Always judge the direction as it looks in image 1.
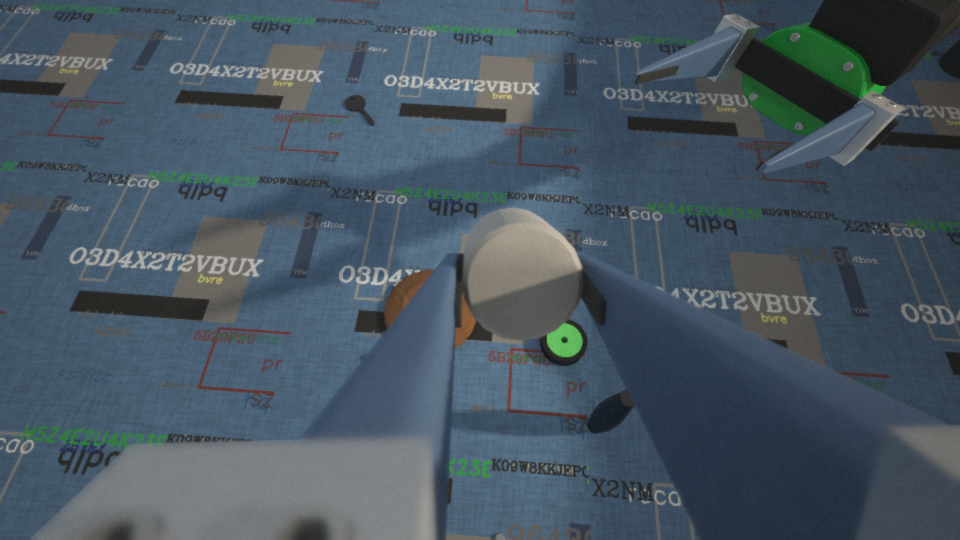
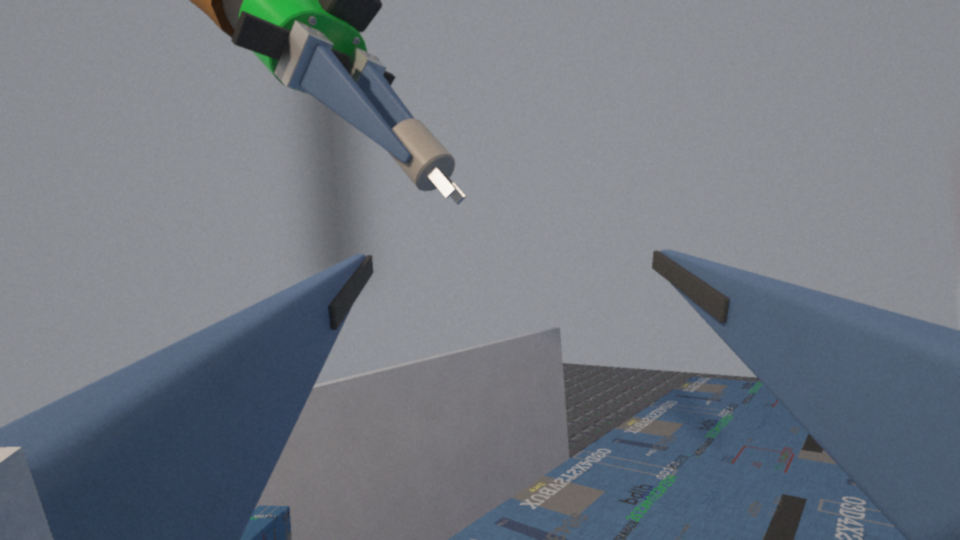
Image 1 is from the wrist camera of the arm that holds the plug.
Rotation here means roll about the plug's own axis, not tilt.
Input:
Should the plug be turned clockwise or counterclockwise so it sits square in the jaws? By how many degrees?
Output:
clockwise, 15.2°
